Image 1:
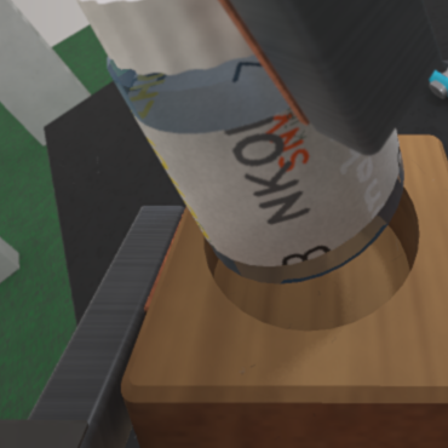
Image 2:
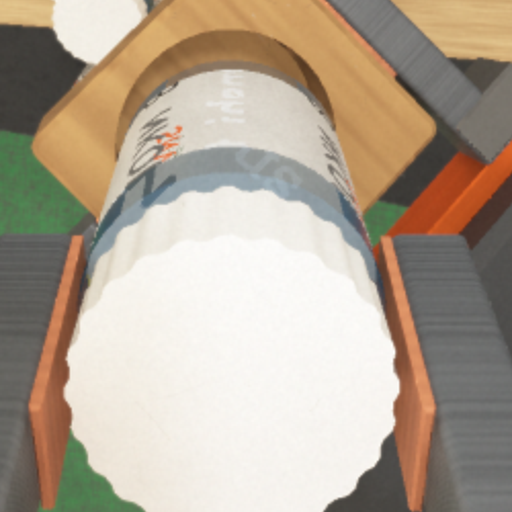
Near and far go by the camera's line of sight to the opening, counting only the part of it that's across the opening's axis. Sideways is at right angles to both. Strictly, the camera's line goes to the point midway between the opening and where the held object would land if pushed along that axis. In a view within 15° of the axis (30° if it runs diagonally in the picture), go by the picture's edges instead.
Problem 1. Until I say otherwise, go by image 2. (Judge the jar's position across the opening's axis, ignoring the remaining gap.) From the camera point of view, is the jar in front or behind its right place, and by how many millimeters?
Behind, 0.6 mm
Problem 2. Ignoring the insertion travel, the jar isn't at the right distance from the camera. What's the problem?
It's too far from the camera.
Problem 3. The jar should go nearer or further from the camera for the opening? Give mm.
Nearer, 0.6 mm.
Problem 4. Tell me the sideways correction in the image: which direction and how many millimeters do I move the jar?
Right, 1.5 mm
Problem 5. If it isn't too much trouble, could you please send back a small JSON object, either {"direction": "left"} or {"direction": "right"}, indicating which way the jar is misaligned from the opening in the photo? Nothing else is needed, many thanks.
{"direction": "left"}
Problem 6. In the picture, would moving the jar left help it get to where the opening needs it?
No
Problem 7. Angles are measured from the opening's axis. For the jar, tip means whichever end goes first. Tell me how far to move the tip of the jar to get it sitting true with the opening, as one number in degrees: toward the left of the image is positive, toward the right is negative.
14°
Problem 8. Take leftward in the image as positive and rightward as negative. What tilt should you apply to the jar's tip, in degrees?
14°
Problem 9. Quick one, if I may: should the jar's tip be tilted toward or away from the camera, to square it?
Away
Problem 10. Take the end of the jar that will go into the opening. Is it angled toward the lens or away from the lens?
Toward the lens
